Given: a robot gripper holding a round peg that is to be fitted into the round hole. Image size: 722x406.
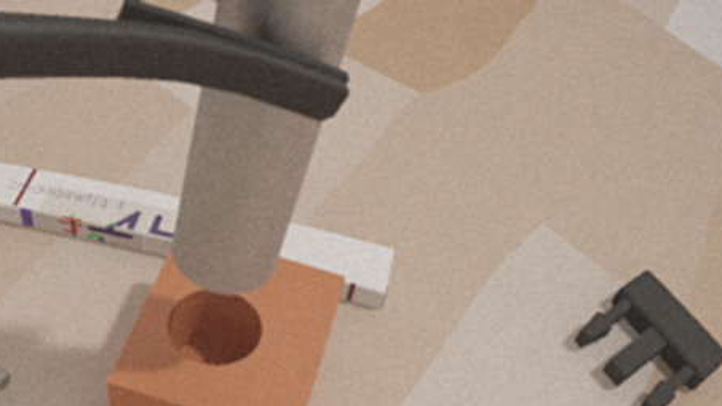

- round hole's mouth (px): [215, 326]
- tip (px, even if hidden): [222, 260]
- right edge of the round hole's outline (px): [262, 331]
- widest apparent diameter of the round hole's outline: 95 px
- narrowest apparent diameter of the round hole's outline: 76 px
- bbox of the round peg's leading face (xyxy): [178, 229, 264, 293]
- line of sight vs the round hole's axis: 37 degrees
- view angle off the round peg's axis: 45 degrees
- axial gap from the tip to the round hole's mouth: 28.0 mm
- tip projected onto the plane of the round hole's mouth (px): [215, 331]
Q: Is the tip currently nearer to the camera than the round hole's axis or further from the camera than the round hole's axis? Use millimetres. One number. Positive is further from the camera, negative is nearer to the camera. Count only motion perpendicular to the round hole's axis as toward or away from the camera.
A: -1.8
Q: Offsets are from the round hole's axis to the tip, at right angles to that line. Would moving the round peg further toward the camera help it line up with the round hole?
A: No
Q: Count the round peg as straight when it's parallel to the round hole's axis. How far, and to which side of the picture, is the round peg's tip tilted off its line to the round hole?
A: 6° to the left
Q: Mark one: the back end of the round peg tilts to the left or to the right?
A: right
